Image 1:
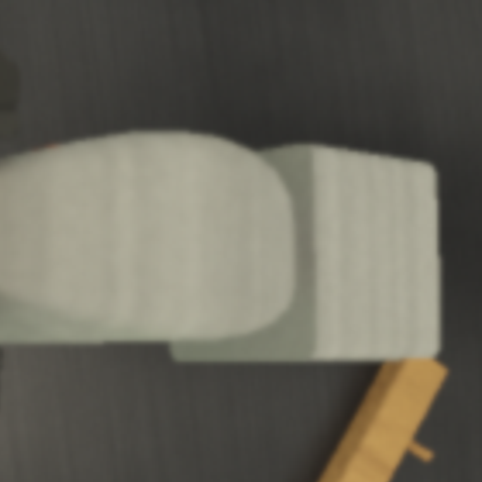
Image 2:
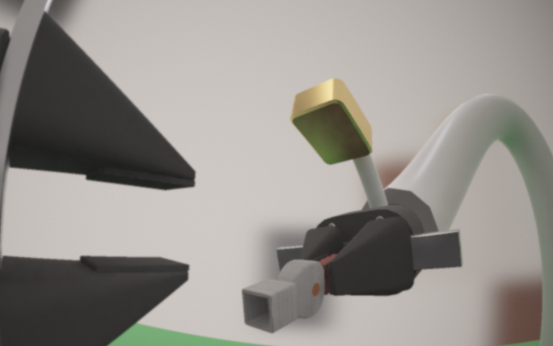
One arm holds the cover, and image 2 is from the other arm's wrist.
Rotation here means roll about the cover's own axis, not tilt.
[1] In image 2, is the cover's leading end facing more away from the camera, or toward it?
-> toward

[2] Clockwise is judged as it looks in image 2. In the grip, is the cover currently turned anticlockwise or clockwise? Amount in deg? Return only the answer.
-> 6 degrees clockwise

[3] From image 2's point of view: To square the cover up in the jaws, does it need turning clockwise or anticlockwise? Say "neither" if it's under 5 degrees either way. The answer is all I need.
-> anticlockwise

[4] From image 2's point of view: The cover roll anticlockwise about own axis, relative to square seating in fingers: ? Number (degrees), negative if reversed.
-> -6
